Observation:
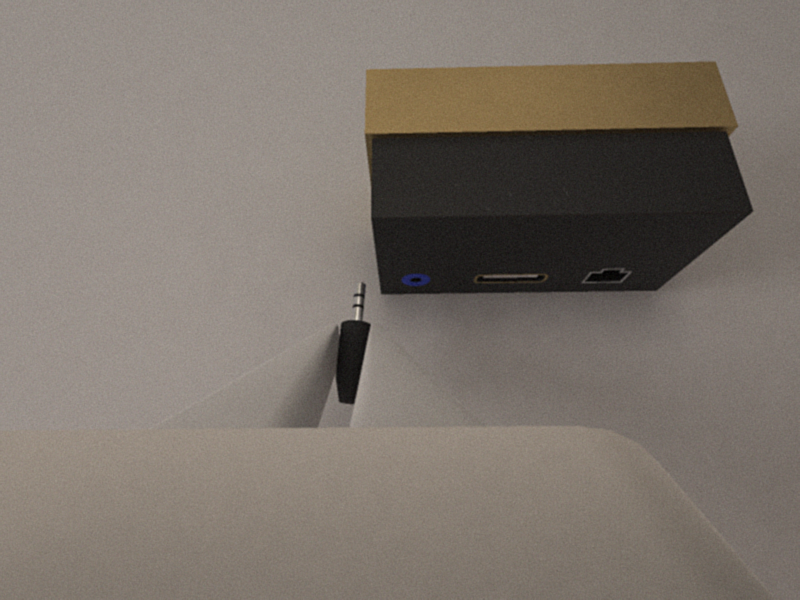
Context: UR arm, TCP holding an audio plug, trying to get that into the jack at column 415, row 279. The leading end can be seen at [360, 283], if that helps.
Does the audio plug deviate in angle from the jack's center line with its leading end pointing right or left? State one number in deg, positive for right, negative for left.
+3
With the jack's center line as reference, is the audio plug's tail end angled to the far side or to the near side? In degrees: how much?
0 degrees
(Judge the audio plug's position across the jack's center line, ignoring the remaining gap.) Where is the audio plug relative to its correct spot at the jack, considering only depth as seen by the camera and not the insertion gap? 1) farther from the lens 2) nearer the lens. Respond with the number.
2
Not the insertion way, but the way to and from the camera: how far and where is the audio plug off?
10.7 mm too close to the camera
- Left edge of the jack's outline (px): [410, 279]
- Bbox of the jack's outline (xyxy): [410, 277, 421, 282]
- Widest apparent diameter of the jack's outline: 12 px
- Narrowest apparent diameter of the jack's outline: 5 px
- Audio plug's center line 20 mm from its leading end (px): [354, 344]
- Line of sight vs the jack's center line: 65 degrees
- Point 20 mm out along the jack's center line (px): [417, 335]
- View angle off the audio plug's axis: 66 degrees
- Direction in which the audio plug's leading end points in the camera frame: [0.06, -0.93, 0.37]
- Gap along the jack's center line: 6.2 mm
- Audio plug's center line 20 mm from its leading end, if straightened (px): [359, 344]
